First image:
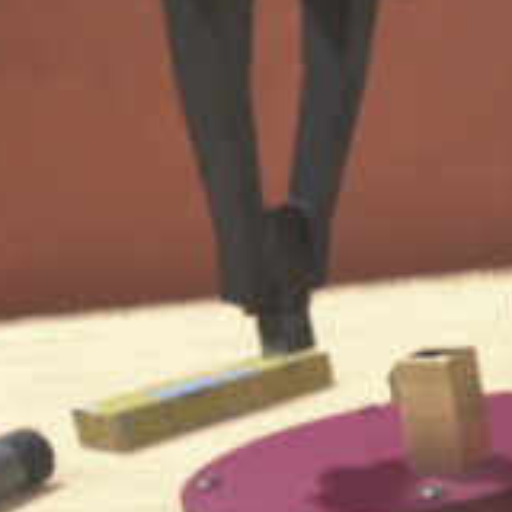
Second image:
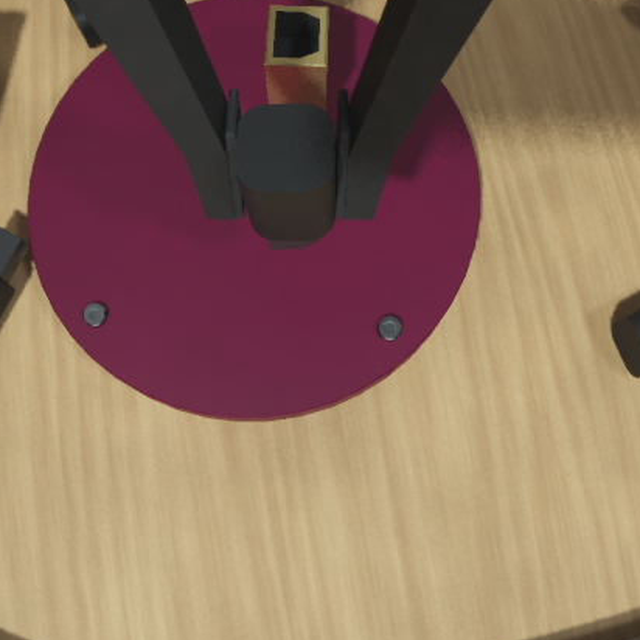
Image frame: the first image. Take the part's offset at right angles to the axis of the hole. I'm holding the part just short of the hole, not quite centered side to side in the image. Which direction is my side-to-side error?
Leftward.
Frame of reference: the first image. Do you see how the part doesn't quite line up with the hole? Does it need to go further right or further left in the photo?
It needs to go further right.
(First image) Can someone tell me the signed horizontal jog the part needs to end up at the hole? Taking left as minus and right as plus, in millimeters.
+35.7 mm
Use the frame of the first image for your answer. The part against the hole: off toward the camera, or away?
away
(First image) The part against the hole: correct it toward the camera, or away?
toward the camera
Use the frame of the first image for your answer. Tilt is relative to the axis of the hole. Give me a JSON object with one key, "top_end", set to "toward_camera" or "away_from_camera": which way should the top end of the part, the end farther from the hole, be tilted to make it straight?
{"top_end": "toward_camera"}
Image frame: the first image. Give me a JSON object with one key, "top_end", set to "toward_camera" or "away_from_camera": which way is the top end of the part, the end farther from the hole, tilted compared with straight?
{"top_end": "away_from_camera"}
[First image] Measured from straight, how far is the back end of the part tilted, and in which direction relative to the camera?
2°, away from the camera
